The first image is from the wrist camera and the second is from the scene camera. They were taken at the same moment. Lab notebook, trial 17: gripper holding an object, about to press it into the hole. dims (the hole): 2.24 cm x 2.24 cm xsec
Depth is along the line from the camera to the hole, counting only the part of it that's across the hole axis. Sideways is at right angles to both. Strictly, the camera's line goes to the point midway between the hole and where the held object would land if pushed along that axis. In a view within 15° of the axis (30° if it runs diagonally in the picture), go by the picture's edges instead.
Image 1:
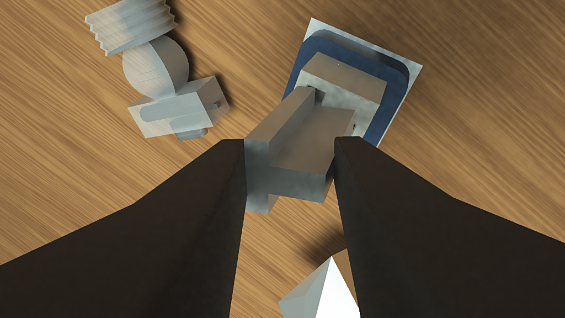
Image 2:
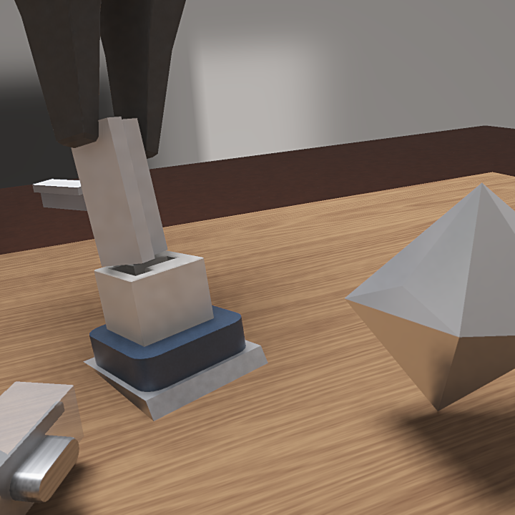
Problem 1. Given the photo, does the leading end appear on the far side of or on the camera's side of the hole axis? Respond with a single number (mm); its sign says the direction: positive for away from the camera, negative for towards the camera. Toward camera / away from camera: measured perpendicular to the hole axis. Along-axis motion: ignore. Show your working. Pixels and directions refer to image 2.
Image 2: leading end at x=141, y=257, hole at x=148, y=263
Image 1: leading end at x=324, y=117, hole at x=324, y=122
Let g be the gap along the axis, d the offset away from image 2's camera, and s the offset to the right in image 2
s ≈ -1.9 mm
In image 2 it looks 2.8 mm out along the axis: 0.97 g + 0.23 d = 2.8
In image 1 it looks -1.8 mm out along the axis: 0.47 g - 0.82 d + 0.31 s = -1.8
Solving: g = 2.2 mm, d = 2.8 mm
Final answer: +2.8
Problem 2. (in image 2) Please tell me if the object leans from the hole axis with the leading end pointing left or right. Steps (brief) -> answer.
Leading end at x=141, y=257
50 mm back along its center line: x=110, y=129
If it were straight, that would be at x=115, y=128
The difference has a component of 5.6 px left
At about 2.73 px/mm, that's 5.6 / 2.73 = 2.1 mm
Its back end leans asin(2.1 / 50) = 2° that way, so its leading end points right
Final answer: right
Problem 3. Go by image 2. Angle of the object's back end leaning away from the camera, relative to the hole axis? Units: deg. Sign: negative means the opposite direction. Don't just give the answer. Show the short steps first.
If it were straight, the object would be seen about 77° from end-on
It's seen about 82° from end-on
Its back end leans 82 - 77 = 5° away from the camera, so its leading end points towards the camera
Final answer: +5
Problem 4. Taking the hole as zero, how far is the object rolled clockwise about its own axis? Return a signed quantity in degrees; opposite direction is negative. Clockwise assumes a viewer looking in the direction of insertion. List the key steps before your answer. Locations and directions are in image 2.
Across its leading end, its midline runs from x=121, y=265 to x=160, y=250
Matched to the hole, that would run from x=116, y=265 to x=165, y=250
So it's rolled about 19° counterclockwise
Final answer: -19
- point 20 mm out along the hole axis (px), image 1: x=310, y=146
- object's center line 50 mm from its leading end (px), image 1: x=286, y=177
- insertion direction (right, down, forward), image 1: [0.32, -0.49, 0.81]
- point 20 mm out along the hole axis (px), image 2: x=138, y=213
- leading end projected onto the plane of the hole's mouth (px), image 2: x=142, y=262
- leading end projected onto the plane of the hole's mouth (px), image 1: x=326, y=114
